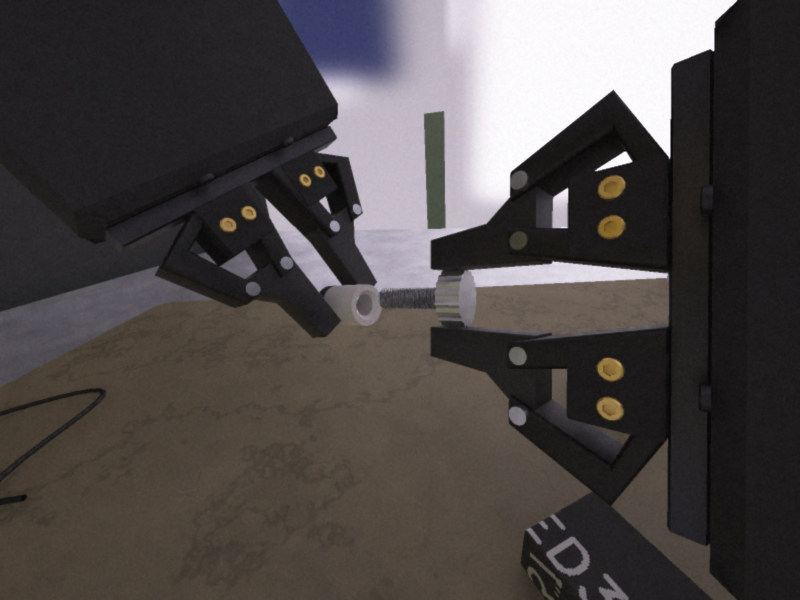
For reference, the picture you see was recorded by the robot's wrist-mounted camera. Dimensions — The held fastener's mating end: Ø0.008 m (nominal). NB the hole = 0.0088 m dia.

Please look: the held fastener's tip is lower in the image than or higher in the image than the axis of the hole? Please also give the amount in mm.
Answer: higher, 2.7 mm
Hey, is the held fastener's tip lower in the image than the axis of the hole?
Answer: no
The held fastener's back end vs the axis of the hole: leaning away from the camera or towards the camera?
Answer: away
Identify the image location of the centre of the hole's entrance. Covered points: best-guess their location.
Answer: [367, 305]
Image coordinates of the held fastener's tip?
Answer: [383, 298]
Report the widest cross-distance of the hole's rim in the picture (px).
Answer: 22 px
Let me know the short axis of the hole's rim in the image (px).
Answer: 16 px
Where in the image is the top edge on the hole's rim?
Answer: [367, 294]
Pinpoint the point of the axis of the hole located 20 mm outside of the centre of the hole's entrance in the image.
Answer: [405, 305]
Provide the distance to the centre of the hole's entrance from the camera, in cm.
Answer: 12.5 cm
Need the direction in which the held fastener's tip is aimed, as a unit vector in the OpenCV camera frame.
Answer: [-0.87, 0.00, 0.50]
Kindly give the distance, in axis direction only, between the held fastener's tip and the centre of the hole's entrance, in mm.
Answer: 8.7 mm
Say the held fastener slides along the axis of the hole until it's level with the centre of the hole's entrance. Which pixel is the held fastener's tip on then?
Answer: [367, 298]
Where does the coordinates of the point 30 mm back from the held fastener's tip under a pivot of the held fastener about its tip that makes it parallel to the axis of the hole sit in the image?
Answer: [451, 298]
